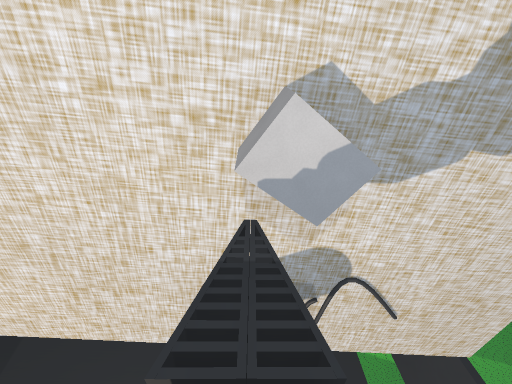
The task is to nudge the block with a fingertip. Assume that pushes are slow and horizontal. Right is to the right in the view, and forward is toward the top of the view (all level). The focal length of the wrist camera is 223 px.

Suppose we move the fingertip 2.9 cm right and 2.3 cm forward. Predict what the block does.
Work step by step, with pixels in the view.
The push goes from [250, 226] to [305, 191].
In the view, it goes mostly right.
The center of mass is at [301, 157]. Projected to the push's height, it's at [305, 165].
The push's line passes below the center of mass.
Pushing right, below the center of mass, turns it counterclockwise.
Answer: It slides, and turns counterclockwise by about 25° (seen from above).
